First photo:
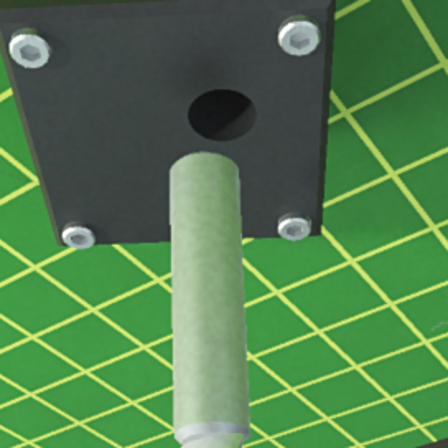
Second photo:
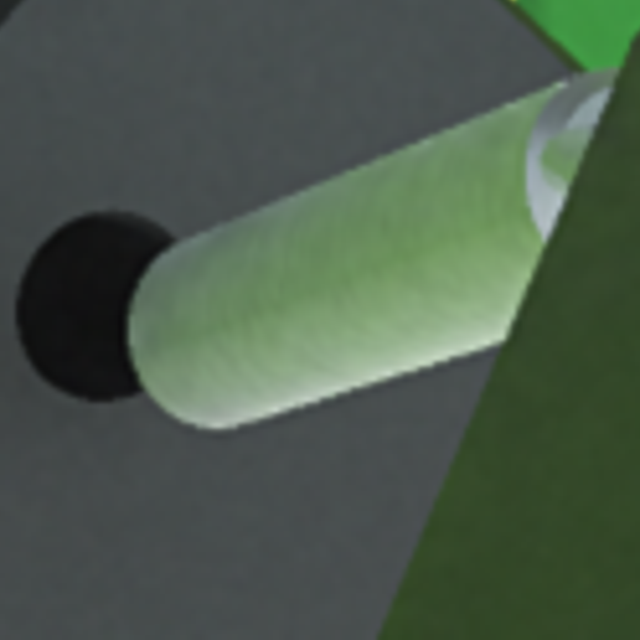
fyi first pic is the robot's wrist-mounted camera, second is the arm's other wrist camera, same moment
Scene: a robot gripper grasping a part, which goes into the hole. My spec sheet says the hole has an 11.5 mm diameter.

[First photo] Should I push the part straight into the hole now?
Not yet. Swing the part's tail end 9° toward the camera, pivoting on its leading end. Shift the part 3.0 mm right. Then push it straight in.
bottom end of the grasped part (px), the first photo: (204, 167)
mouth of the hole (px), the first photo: (222, 115)
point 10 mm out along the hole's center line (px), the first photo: (223, 160)
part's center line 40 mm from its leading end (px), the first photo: (211, 399)
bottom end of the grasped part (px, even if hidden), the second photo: (209, 333)
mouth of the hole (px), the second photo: (108, 305)
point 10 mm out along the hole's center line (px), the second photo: (163, 299)
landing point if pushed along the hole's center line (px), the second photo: (143, 337)
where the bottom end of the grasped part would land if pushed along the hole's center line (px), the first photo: (204, 116)
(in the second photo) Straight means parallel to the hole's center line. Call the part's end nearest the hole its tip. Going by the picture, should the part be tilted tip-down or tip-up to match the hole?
tip-up
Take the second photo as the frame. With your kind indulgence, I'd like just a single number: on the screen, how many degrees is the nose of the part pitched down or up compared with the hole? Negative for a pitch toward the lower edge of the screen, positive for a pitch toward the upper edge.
-7°
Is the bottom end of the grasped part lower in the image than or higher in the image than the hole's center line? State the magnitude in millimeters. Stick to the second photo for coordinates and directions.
lower, 2.1 mm
